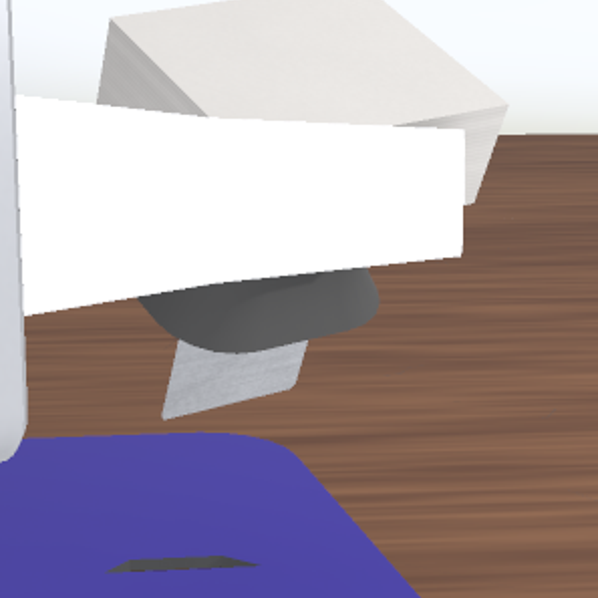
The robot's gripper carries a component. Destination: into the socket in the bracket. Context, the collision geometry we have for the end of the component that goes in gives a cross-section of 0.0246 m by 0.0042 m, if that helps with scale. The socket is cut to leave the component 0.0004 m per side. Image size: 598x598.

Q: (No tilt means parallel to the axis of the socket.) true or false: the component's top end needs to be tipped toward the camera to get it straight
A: false

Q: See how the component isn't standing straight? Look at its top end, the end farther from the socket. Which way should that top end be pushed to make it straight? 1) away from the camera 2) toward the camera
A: 1

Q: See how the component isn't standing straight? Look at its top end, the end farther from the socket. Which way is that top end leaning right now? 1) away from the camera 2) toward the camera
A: 2

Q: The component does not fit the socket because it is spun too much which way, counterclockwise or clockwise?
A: counterclockwise

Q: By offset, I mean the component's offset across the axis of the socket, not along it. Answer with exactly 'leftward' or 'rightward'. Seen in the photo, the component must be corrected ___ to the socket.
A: leftward

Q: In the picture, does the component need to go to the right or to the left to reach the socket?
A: It needs to go to the left.

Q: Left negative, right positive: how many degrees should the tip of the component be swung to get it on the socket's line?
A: 8°

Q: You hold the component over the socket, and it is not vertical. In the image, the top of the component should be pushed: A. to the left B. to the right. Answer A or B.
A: A

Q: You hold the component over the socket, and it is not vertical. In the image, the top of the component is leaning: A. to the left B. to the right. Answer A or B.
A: B
